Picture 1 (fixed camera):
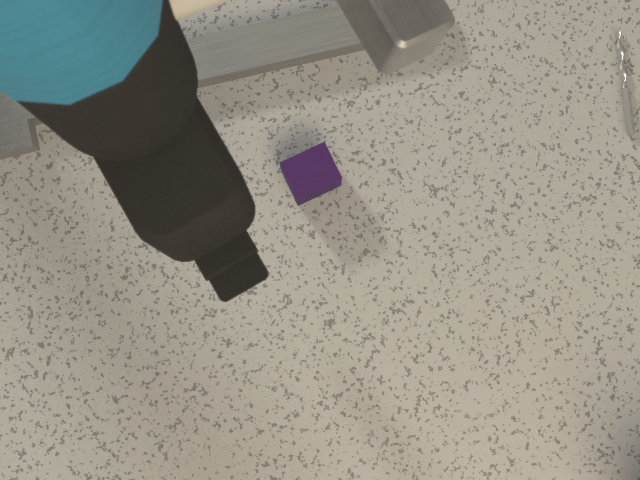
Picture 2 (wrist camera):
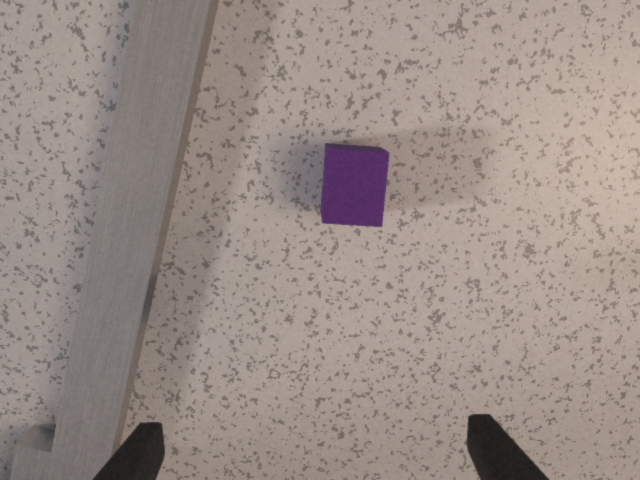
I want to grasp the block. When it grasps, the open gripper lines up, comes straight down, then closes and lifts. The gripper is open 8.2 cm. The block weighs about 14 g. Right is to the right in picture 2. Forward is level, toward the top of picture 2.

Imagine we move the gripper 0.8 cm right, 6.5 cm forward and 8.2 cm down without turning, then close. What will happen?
It's held firmly, and lifts cleanly.

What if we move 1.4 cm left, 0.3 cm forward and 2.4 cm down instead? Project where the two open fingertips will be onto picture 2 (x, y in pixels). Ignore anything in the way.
(137, 382) and (400, 376)

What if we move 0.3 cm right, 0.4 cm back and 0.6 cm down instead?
(181, 439) and (470, 432)

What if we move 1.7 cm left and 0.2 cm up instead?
(98, 442) and (406, 434)

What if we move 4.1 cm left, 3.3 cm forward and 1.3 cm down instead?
(16, 306) and (314, 299)

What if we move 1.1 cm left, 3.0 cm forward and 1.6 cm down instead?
(130, 311) and (418, 304)

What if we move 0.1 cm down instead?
(164, 435) and (466, 428)

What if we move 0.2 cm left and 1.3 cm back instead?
(160, 479) and (456, 471)

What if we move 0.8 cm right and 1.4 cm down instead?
(203, 409) and (481, 403)
